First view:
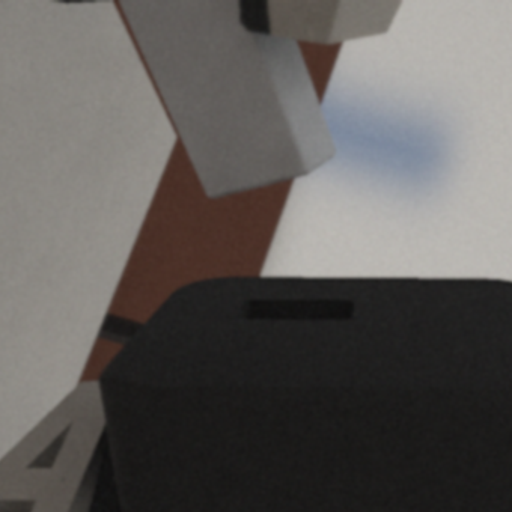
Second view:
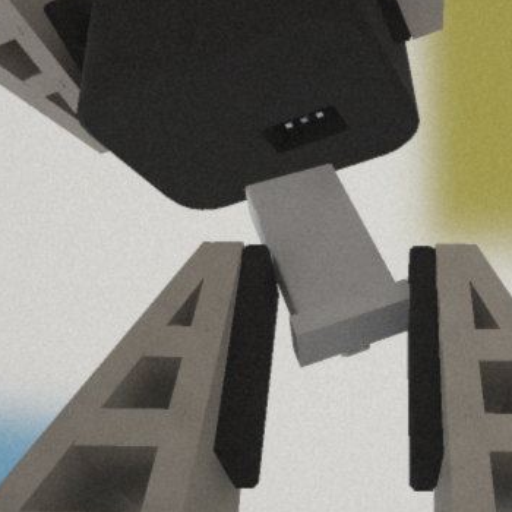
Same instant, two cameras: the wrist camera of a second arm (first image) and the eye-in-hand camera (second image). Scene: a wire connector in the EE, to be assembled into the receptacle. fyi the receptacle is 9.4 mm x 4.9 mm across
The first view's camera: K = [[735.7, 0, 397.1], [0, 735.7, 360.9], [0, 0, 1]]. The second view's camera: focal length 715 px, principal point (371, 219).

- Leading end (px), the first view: (272, 177)
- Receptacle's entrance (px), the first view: (296, 309)
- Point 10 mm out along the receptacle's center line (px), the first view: (290, 188)
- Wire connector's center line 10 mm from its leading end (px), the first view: (212, 29)
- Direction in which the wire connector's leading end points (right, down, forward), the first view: [0.32, 0.85, 0.42]
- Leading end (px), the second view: (290, 188)
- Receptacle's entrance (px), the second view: (304, 130)
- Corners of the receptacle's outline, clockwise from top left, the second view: (258, 130), (333, 104), (350, 129), (278, 153)
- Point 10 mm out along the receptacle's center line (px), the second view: (310, 201)
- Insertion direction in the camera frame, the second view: [-0.11, -0.84, 0.53]
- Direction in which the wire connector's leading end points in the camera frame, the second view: [-0.38, -0.68, 0.62]
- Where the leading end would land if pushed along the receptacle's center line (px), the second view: (285, 100)
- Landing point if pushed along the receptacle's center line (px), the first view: (282, 333)
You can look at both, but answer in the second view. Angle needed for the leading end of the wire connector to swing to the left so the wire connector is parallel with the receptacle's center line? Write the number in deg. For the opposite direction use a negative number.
-16
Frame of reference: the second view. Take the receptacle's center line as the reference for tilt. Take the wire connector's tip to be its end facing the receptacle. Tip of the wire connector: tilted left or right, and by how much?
Left by 16°
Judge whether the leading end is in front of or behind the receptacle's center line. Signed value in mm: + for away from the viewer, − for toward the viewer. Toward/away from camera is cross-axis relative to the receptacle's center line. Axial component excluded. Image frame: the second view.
-5.2
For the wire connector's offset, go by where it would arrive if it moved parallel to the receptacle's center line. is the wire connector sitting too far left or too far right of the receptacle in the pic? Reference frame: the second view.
too far left
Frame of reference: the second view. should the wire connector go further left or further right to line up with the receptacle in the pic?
further right
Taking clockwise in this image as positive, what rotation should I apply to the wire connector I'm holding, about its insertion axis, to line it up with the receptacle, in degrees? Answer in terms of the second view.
-25°
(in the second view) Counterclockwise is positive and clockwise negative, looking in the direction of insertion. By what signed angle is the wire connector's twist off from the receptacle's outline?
-25°
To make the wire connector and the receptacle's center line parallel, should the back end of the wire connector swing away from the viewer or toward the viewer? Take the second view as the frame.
Away
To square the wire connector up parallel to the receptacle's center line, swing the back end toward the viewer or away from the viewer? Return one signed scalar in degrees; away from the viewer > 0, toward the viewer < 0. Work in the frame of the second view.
11
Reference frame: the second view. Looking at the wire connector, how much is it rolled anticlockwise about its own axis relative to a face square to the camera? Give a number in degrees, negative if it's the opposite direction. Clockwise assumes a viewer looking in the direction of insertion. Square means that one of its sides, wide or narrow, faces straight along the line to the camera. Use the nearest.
-13
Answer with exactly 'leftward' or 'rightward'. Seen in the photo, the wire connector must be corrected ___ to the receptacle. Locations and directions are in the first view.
rightward
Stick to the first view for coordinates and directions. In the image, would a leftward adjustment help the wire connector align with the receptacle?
No
